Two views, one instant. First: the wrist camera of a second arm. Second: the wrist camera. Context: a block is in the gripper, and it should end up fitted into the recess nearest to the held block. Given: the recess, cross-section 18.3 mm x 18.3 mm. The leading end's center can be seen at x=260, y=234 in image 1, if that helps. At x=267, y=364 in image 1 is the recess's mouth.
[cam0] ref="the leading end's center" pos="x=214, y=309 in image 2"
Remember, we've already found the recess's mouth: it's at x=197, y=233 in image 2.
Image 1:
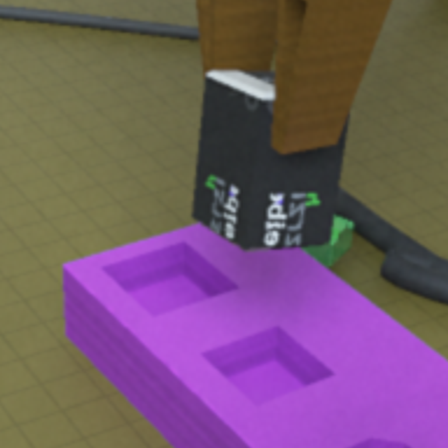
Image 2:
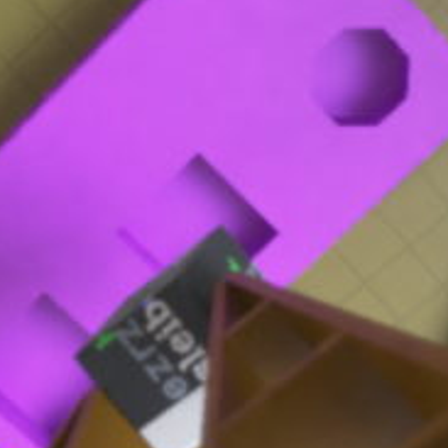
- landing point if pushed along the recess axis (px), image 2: x=205, y=252
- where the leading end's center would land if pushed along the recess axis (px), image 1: x=250, y=365
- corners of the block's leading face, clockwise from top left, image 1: x=197, y=222, x=272, y=217, x=323, y=245, x=245, y=252
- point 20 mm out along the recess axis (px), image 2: x=203, y=270
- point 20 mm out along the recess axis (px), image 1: x=275, y=273
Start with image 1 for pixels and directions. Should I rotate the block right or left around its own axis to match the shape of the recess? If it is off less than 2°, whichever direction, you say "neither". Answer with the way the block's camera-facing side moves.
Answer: right
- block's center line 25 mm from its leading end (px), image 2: x=173, y=372
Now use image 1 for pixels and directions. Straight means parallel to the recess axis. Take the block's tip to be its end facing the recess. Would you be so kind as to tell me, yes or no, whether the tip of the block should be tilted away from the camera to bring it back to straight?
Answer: Yes
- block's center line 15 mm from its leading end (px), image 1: x=270, y=147
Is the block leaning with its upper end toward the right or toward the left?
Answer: Its upper end is leaning toward the right.
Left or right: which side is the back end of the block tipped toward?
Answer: Right
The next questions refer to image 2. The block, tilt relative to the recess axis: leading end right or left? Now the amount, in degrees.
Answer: right, 14°
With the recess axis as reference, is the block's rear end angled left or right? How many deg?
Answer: left, 14°
